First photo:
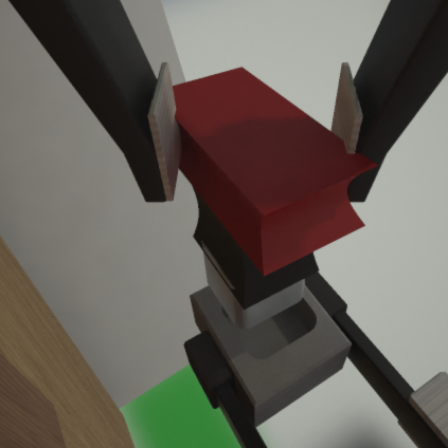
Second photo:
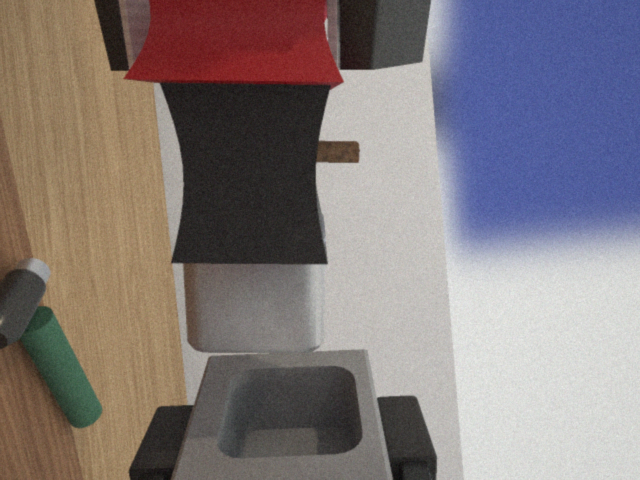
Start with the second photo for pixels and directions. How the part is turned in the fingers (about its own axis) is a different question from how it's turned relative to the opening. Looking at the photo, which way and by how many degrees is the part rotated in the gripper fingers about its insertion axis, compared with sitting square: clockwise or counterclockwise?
counterclockwise, 31.4°
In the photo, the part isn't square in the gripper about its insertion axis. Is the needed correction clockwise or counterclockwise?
Clockwise
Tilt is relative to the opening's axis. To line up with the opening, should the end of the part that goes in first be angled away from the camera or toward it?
away
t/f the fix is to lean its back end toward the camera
true
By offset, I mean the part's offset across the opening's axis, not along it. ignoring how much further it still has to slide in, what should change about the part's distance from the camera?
make it closer
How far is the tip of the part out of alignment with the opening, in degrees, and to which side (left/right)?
3.4 degrees, left
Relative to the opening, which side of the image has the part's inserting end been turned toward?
Left
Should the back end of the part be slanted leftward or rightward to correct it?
It should be slanted leftward.
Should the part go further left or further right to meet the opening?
right
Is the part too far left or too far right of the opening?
left
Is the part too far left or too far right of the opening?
left
